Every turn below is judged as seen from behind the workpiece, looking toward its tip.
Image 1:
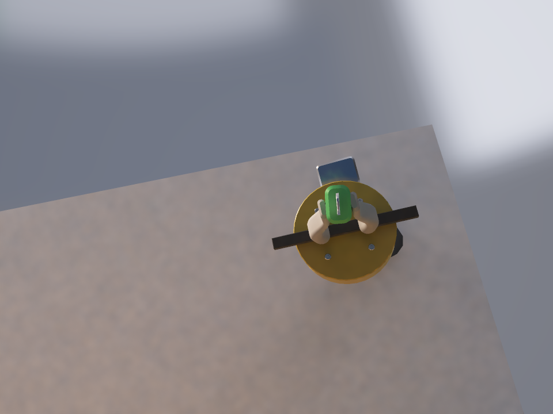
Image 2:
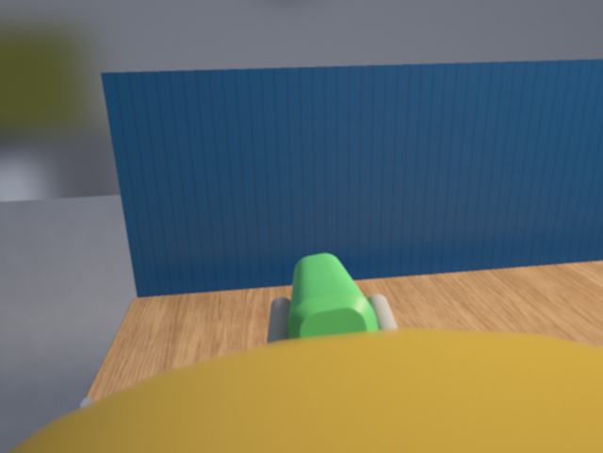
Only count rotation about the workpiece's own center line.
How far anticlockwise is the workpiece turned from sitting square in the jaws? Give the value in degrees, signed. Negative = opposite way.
9
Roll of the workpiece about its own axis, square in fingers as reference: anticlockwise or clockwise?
anticlockwise
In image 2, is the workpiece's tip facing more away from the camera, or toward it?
away
